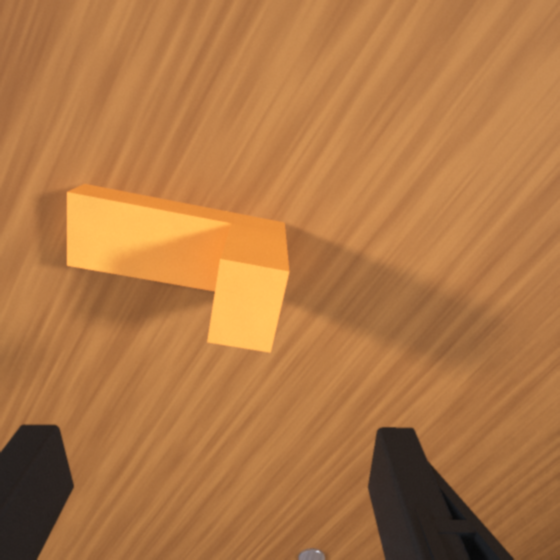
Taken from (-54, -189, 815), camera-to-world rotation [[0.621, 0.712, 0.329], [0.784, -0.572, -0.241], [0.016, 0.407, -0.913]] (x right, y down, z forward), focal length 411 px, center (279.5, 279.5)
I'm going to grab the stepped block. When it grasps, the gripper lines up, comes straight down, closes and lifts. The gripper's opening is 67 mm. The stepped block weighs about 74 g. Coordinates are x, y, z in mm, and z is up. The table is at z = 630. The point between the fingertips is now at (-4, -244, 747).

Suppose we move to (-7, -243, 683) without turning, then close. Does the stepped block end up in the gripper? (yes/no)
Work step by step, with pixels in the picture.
Open fingertips: (143, 307) and (329, 310)
Their height above the table: 53 mm
Way in: clear.
The fingers overlap it by 5 mm from their tips.
Width at the pads: 25 mm
Once gripped, the pads press on it head-on.
Weight: about 74 g
Center of mass: (204, 257), 22 mm horizontally from the middle of where it's gripped
The pads can hold that.
Answer: yes

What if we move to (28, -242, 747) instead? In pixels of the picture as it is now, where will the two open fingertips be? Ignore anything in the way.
(175, 528) and (446, 529)

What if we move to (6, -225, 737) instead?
(171, 410) and (446, 412)

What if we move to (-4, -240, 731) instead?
(108, 397) and (369, 399)

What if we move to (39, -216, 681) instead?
(282, 348) and (454, 350)
